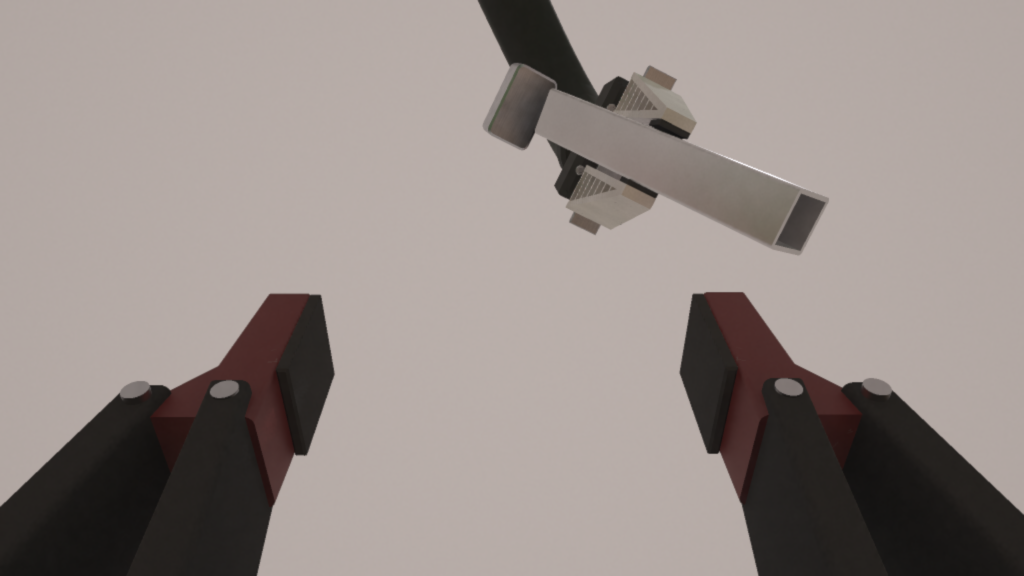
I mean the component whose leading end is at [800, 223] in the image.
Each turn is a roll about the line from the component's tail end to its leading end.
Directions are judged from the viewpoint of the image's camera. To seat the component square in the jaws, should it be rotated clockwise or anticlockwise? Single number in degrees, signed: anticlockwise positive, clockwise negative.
-7
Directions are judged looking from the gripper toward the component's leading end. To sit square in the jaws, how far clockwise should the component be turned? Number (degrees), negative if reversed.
-7
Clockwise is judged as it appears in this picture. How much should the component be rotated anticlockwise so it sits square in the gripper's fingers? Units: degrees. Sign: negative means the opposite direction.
-7
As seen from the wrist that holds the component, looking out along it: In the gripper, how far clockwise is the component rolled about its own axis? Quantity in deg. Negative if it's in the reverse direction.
+7
